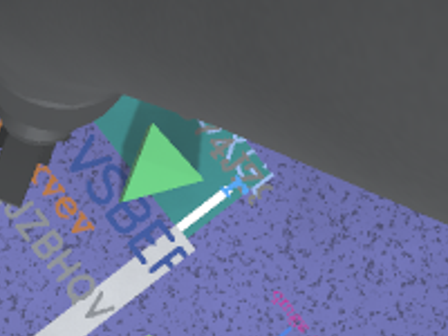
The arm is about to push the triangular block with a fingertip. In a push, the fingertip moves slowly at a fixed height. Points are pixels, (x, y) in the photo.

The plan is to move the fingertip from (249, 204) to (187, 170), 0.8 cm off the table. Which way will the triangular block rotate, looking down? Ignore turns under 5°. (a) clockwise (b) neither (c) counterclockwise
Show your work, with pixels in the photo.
In the photo, it goes mostly left.
The center of mass is at (157, 169).
The push's line passes above the center of mass.
Pushing left, above the center of mass, turns it counterclockwise.
Answer: c
